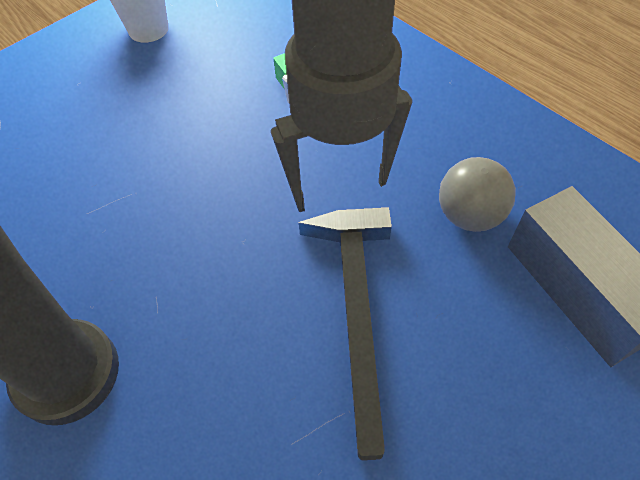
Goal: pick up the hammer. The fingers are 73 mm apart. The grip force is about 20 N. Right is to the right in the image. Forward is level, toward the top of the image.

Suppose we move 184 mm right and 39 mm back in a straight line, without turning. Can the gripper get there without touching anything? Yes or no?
Yes
